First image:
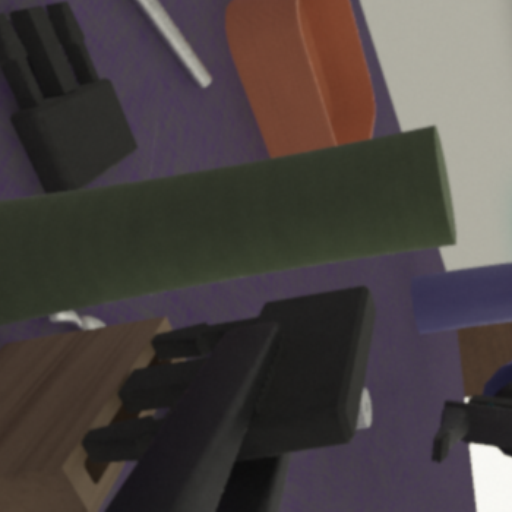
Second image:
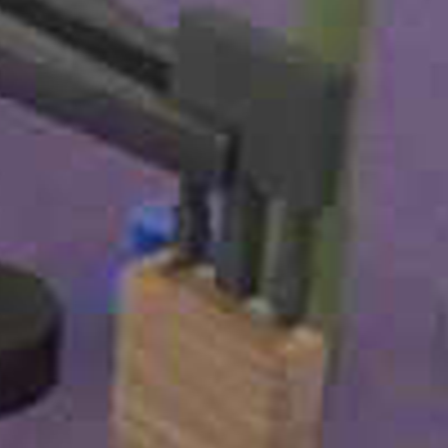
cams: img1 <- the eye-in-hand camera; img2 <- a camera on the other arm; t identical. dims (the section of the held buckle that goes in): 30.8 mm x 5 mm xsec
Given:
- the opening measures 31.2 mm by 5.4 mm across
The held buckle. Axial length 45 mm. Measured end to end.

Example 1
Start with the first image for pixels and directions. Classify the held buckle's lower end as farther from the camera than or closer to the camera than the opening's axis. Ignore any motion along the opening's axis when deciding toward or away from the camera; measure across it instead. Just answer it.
Closer

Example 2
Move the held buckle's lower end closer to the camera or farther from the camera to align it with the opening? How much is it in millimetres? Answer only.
2.3 mm farther
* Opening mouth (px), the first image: (134, 403)
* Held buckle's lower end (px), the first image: (128, 391)
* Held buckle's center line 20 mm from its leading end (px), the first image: (230, 374)
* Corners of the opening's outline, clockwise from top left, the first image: (165, 338), (174, 357), (95, 487), (82, 464)
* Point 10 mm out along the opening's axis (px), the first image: (185, 395)
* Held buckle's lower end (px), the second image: (236, 294)
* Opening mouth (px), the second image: (222, 301)
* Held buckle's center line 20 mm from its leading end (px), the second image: (247, 185)
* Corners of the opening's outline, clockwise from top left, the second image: (149, 267), (173, 259), (300, 337), (275, 347)
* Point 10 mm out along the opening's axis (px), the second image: (227, 248)
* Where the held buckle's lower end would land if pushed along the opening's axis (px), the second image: (236, 295)
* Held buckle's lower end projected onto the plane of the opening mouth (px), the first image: (127, 391)

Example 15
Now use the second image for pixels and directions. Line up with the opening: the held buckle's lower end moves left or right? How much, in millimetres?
2.1 mm left

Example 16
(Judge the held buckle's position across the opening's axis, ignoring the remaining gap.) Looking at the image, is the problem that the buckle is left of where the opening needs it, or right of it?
It's right of it.

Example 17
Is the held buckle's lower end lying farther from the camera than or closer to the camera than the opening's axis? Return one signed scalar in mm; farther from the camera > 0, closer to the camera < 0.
+2.5
